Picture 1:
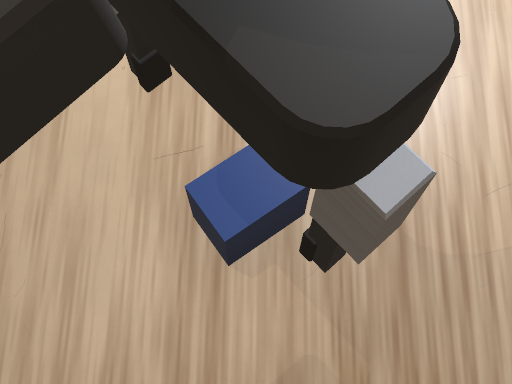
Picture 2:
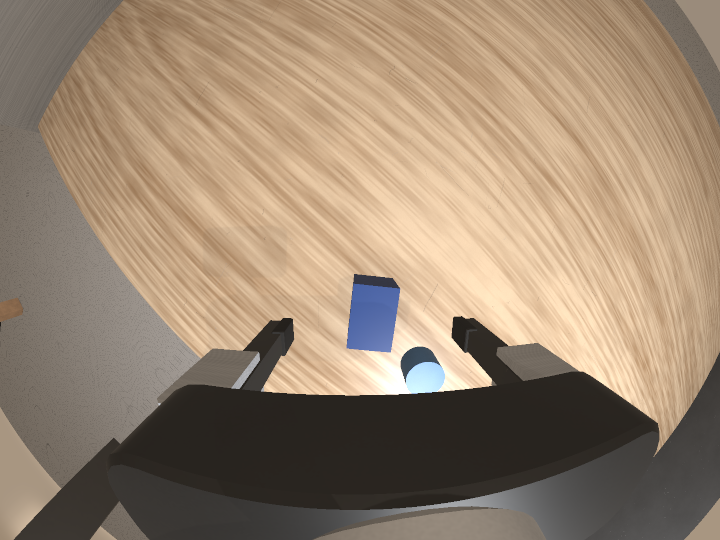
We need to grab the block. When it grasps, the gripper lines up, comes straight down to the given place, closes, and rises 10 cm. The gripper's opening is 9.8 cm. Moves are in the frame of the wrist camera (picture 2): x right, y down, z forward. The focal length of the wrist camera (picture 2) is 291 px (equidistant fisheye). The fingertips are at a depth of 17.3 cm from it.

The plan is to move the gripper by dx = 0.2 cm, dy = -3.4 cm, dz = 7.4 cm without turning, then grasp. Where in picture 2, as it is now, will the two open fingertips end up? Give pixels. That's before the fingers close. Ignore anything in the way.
(314, 272) and (428, 272)

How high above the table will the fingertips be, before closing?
2.4 cm

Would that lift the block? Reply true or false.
false
